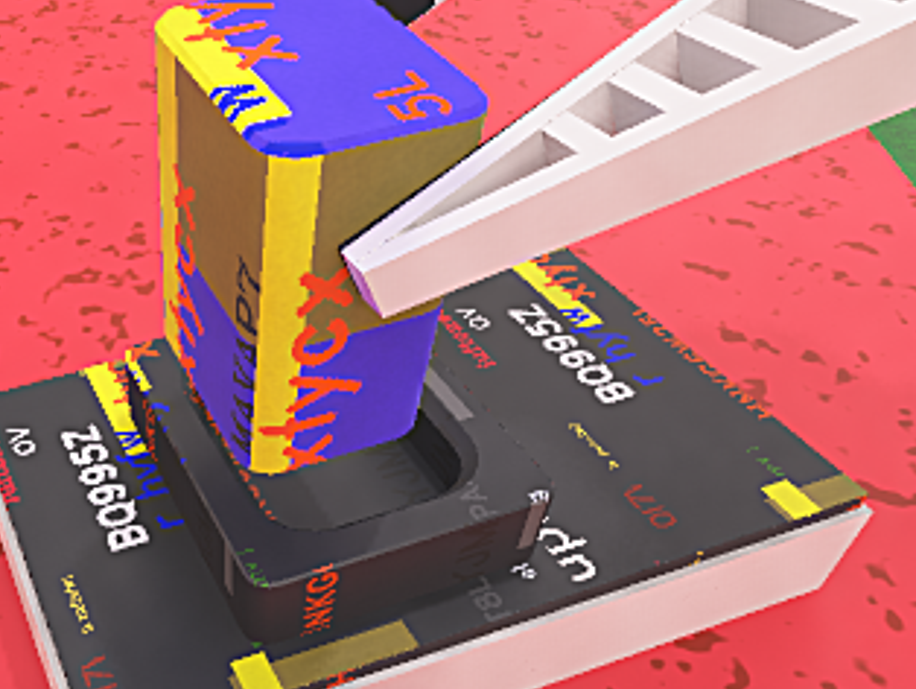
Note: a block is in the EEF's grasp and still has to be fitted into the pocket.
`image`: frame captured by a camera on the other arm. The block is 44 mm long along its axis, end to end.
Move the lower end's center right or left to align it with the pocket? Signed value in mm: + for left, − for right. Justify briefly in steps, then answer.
Lower end at (282,375), pocket at (321,413)
Gap along the axis ≈ 14.6 mm
Pushed straight in, it lands at (278,452)
Its miss has a component of 39.7 px left
Scale that way ≈ 6.74 px/mm
Offset = 39.7 / 6.74 = 5.9 mm
So: -5.9

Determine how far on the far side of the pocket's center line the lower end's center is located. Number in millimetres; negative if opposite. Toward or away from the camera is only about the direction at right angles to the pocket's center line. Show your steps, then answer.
Lower end at (282,375), pocket at (321,413)
Gap along the axis ≈ 14.6 mm
Pushed straight in, it lands at (278,452)
Its miss has a component of 42.2 px toward the camera
Scale that way ≈ 4.49 px/mm
Offset = 42.2 / 4.49 = 9.4 mm
So: -9.4

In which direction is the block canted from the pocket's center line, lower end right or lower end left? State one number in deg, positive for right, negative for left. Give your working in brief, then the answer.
Lower end at (282,375)
30 mm back along its center line: (300,175)
If it were straight, that would be at (294,169)
The difference has a component of 6.2 px right
At about 8.87 px/mm, that's 6.2 / 8.87 = 0.7 mm
Its back end leans asin(0.7 / 30) = 1° that way, so its lower end points left
So: -1

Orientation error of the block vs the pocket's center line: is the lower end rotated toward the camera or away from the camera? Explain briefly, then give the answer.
If it were straight, the block would be seen about 51° from end-on
It's seen about 48° from end-on
Its back end leans 51 - 48 = 3° toward the camera, so its lower end points away from the camera
So: Away

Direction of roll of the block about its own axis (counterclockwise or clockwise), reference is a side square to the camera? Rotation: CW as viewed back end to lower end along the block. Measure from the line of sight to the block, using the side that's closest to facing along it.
Counterclockwise

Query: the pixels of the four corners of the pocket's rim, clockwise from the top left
(178,362), (351,316), (485,472), (283,533)
